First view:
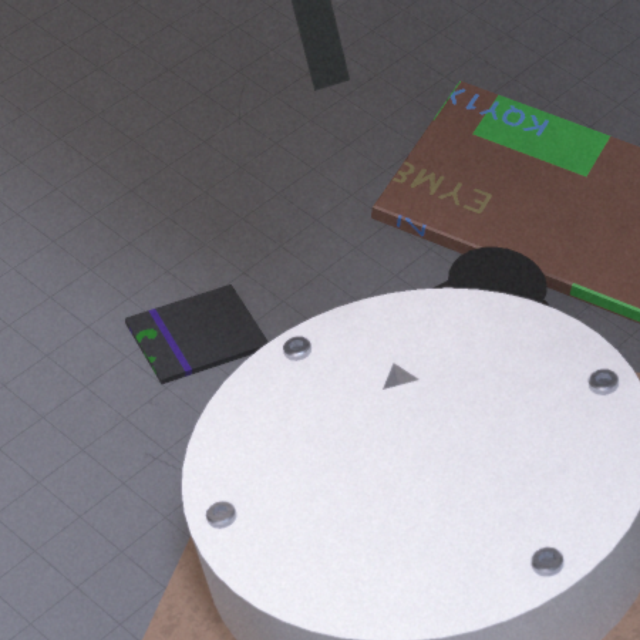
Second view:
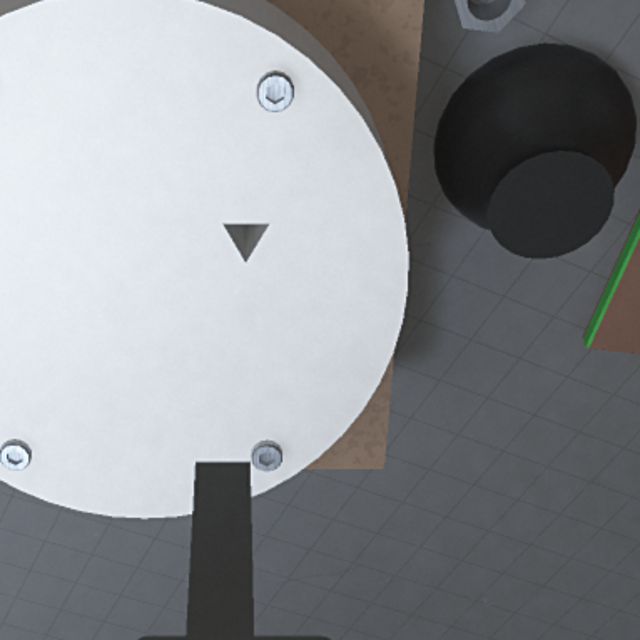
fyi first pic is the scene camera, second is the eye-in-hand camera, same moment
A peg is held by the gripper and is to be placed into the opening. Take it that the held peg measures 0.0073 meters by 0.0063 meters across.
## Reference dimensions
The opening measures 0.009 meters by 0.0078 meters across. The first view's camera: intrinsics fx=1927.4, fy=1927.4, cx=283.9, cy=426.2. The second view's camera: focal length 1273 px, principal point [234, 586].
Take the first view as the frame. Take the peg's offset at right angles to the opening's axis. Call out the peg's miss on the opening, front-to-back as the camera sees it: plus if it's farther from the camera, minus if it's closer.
-3 mm

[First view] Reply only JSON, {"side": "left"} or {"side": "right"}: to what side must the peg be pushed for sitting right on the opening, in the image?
{"side": "right"}

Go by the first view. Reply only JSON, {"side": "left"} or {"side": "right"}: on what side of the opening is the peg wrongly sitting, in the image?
{"side": "left"}

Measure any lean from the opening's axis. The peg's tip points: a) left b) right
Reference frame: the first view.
b
